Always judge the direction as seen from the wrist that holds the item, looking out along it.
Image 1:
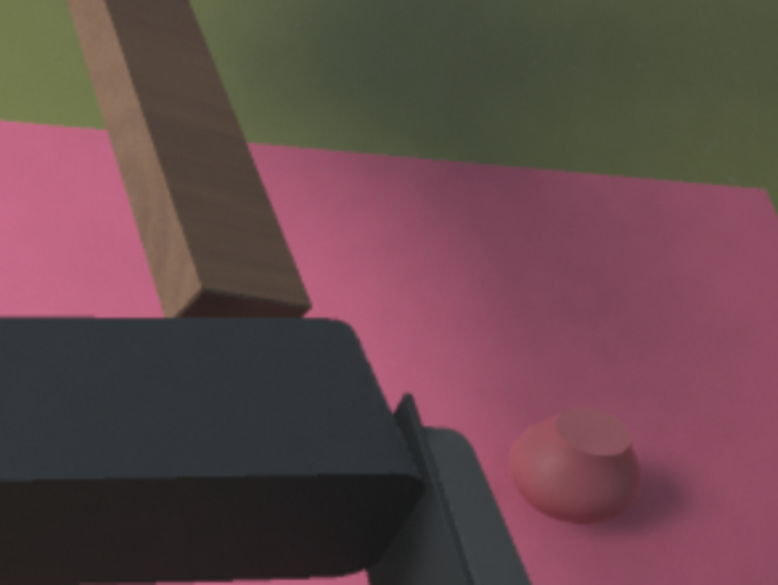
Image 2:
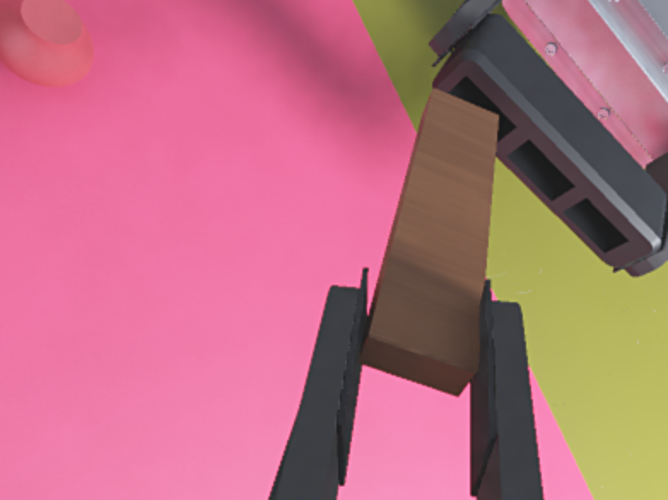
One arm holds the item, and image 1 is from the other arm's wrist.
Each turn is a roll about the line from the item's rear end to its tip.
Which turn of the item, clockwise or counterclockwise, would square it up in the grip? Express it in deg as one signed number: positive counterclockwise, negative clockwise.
16
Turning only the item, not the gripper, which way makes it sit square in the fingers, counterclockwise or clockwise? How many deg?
Counterclockwise, 16°
